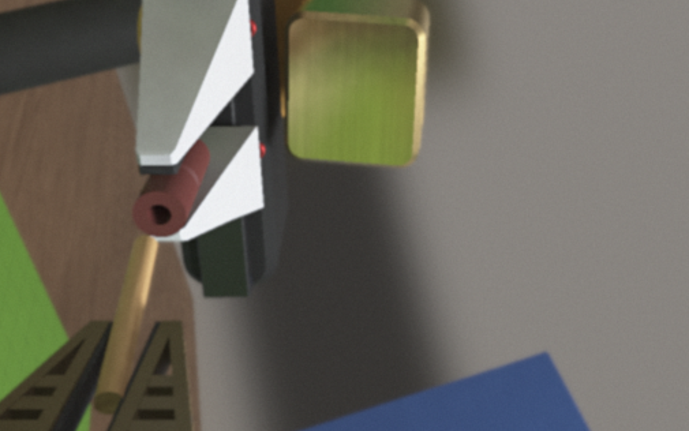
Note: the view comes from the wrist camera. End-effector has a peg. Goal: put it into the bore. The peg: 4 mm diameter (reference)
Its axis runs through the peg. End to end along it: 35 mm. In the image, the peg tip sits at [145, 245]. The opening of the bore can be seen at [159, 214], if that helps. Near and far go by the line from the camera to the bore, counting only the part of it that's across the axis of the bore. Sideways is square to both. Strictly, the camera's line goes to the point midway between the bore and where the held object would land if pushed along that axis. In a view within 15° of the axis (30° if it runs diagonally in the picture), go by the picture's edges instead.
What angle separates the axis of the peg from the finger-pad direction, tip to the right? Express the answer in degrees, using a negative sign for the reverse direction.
-10
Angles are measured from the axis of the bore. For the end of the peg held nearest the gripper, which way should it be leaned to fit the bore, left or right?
left
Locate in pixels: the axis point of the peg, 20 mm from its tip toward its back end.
[127, 324]
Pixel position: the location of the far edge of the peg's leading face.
[141, 254]
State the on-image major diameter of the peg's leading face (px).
24 px
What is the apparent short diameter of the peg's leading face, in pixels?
19 px
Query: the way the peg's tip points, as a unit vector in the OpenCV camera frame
[-0.17, -0.36, 0.92]
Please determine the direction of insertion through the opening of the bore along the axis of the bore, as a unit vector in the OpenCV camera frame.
[-0.05, -0.35, 0.94]
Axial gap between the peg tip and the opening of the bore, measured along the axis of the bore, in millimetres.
9.5 mm
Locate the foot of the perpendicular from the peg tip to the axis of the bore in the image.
[145, 245]
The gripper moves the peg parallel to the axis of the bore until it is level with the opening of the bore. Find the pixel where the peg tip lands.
[159, 214]
